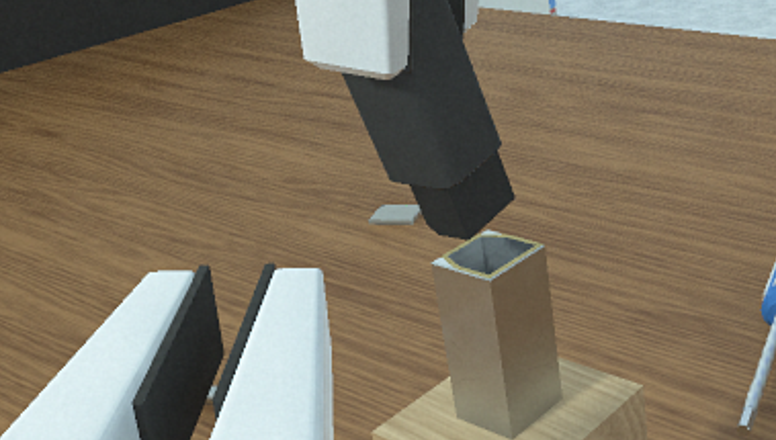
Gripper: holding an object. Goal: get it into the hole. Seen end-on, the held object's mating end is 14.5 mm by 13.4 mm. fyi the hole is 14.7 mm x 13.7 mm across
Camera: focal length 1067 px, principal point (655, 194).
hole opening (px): (488, 252)
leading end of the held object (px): (468, 215)
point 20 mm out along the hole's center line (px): (476, 164)
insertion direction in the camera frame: [0.06, 0.91, 0.41]
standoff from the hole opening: 12 mm
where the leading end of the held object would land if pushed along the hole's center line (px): (476, 271)

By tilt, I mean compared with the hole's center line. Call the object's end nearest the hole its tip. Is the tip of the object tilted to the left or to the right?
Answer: The tip is tilted to the right.

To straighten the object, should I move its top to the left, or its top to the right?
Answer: Top to the right

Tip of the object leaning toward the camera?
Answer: No

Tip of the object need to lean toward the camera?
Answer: Yes

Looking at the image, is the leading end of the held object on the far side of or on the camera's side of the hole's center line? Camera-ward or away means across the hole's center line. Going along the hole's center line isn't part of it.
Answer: camera's side

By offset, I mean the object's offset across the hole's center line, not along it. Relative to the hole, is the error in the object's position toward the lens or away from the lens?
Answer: Toward the lens
